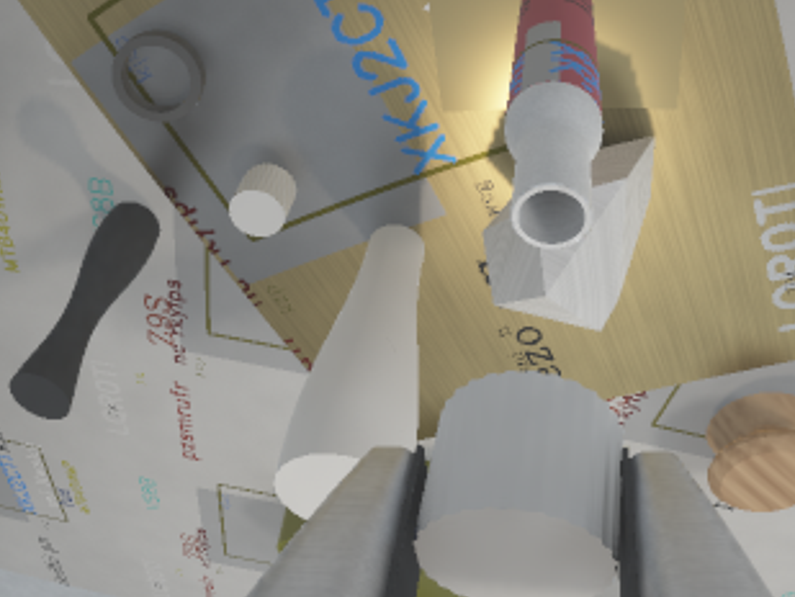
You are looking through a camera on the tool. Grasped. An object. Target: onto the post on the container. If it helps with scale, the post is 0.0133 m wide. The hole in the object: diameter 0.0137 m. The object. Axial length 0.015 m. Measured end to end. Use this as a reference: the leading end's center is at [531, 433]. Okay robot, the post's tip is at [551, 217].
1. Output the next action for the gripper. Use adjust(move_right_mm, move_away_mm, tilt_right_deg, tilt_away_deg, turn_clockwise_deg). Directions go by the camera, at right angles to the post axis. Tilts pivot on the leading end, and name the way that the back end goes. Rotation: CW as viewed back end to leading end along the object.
adjust(1.7, 12.1, 4, 0, 0)
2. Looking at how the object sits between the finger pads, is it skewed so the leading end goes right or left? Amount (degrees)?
Right, 4°
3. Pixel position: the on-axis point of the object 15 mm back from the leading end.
[514, 560]
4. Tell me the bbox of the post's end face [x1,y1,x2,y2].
[510, 184, 592, 249]
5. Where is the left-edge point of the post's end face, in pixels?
[510, 216]
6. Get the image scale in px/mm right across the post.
6.2
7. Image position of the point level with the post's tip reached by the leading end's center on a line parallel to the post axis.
[542, 154]
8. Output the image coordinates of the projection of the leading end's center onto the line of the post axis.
[544, 499]
